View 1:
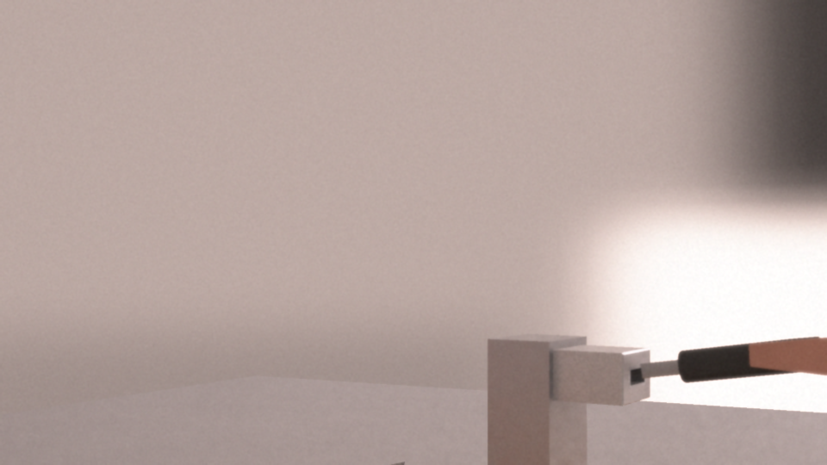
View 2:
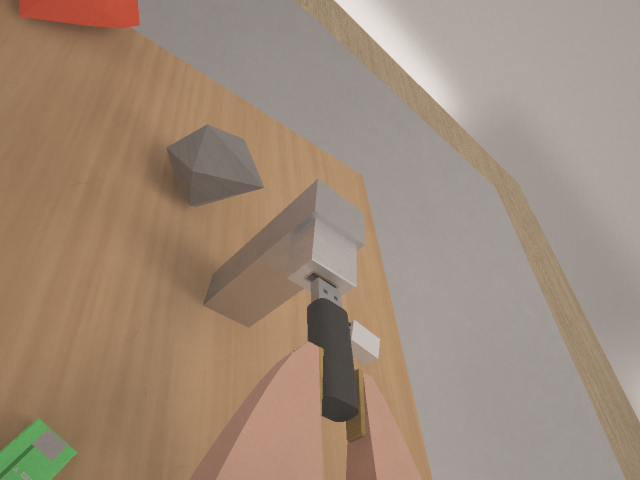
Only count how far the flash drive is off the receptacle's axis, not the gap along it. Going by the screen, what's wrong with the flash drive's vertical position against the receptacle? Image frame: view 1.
It's high
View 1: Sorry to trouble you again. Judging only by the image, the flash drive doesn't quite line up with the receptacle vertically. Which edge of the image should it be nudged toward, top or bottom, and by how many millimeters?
Bottom, 2.0 mm
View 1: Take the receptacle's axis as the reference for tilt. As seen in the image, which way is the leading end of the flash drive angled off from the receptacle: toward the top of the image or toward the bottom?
bottom
